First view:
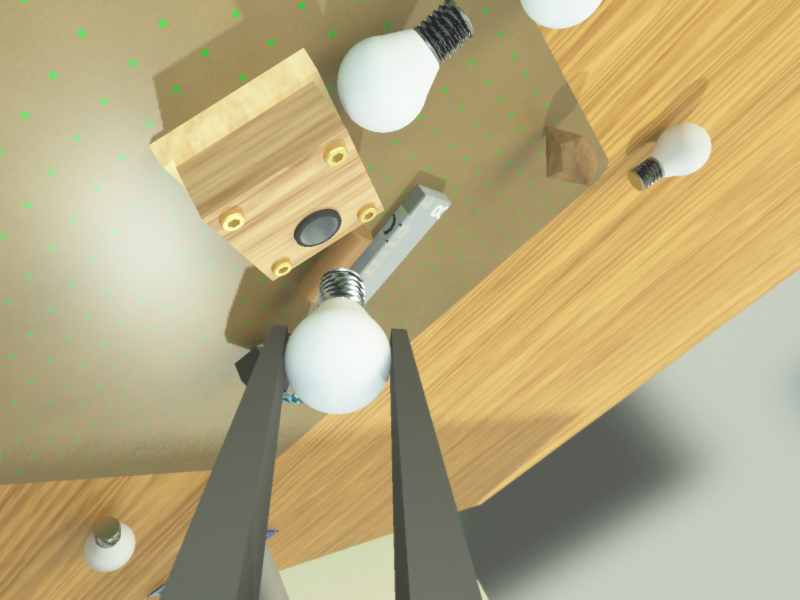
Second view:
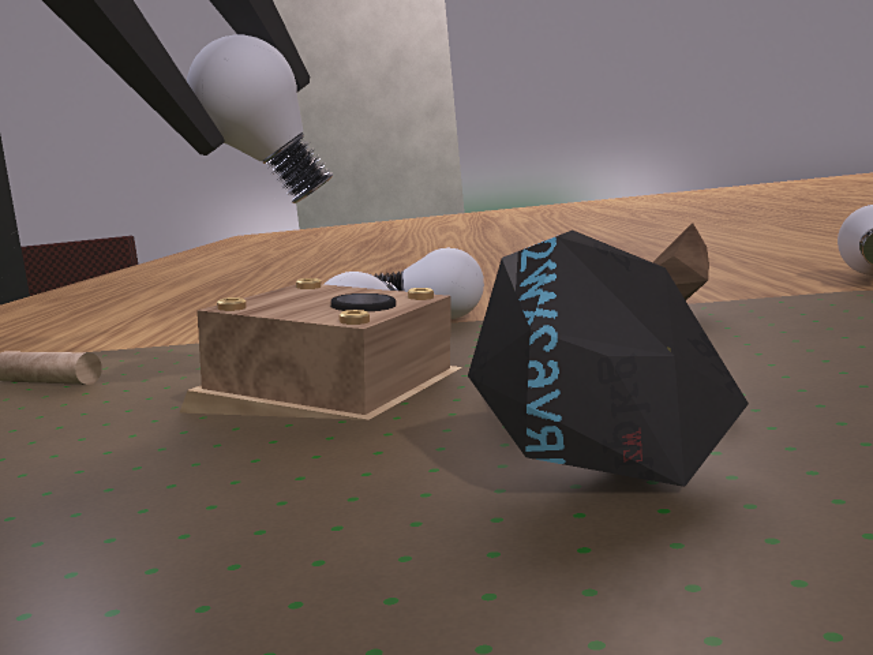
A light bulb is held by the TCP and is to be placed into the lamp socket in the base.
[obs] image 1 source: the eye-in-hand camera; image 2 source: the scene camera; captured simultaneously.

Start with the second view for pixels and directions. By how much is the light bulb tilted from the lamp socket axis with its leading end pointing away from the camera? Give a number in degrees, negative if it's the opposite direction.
1.9
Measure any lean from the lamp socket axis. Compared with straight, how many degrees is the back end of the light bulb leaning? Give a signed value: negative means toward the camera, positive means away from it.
-1.9°
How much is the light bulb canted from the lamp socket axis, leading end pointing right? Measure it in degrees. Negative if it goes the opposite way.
34.9
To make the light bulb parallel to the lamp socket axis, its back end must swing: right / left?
right
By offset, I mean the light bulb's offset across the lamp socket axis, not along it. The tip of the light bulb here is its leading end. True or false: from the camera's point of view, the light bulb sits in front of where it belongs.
False
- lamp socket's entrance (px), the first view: x=319, y=230
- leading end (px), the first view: x=342, y=284
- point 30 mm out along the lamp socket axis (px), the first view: x=367, y=310
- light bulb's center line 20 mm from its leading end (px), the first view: x=339, y=339
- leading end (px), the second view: x=313, y=189
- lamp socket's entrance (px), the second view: x=363, y=298
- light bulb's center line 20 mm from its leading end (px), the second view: x=260, y=116
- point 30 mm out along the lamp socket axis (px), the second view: x=361, y=167
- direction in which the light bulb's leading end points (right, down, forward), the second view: [0.56, 0.78, 0.27]
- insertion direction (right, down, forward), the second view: [0.00, 0.97, 0.23]
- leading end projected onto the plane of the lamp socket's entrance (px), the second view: x=316, y=295
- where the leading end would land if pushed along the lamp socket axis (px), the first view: x=301, y=215
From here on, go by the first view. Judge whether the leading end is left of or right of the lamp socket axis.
left
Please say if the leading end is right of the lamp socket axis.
no
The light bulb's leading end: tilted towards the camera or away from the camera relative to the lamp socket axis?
away
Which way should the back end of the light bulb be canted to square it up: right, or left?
It should be canted right.
